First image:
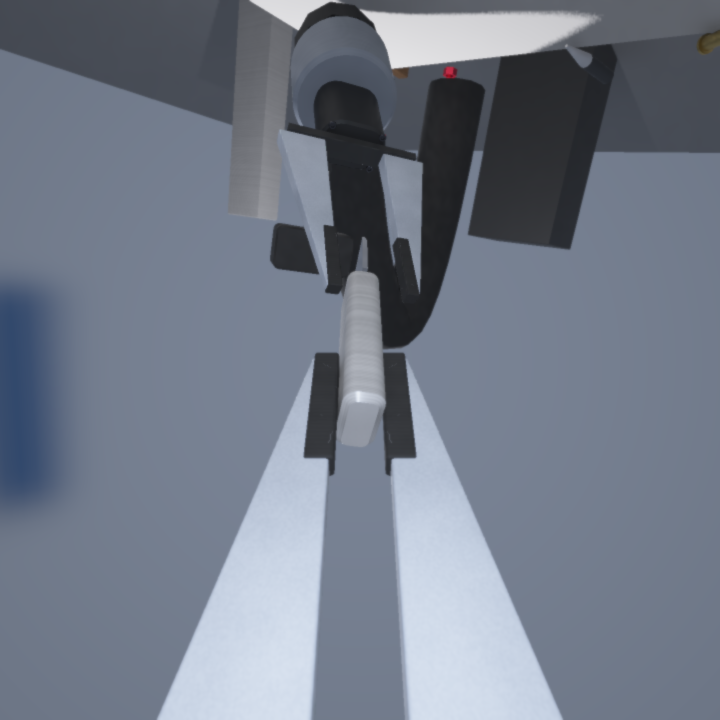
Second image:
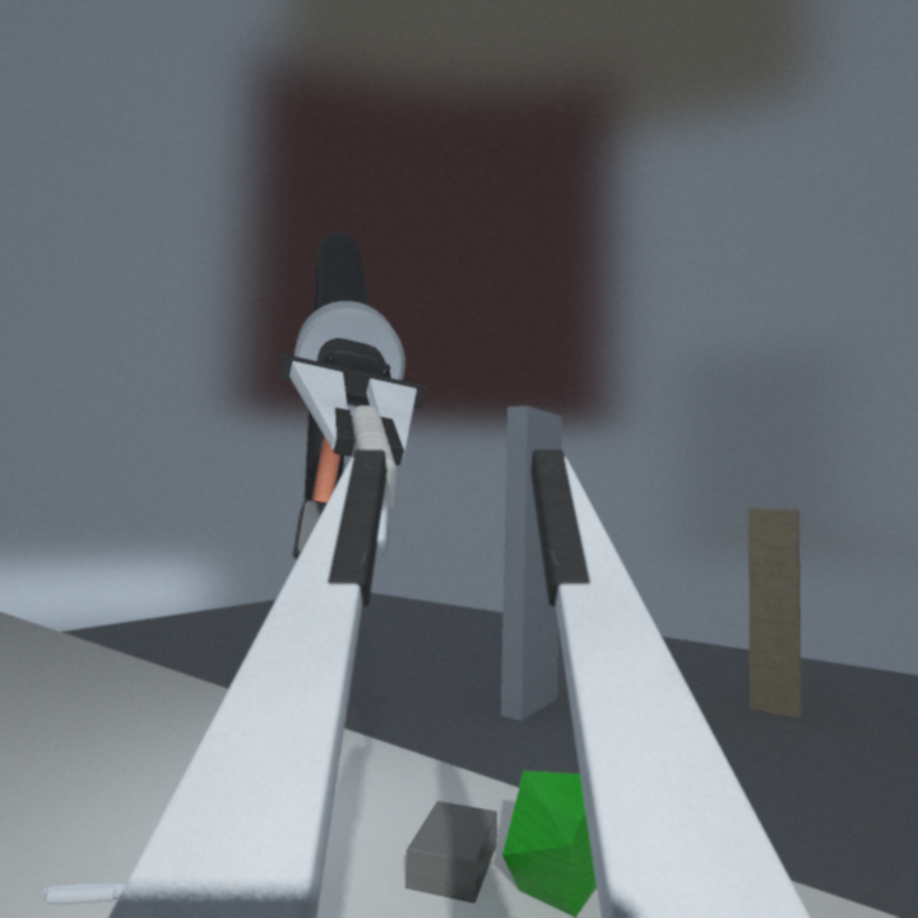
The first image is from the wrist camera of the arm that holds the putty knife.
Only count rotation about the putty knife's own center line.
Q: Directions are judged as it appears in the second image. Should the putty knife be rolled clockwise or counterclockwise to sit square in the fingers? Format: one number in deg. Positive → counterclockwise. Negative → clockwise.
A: -11

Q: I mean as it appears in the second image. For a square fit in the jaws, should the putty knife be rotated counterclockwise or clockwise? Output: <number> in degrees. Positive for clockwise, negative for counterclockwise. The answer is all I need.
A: 11

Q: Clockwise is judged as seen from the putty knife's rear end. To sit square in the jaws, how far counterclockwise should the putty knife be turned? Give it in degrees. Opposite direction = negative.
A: 11
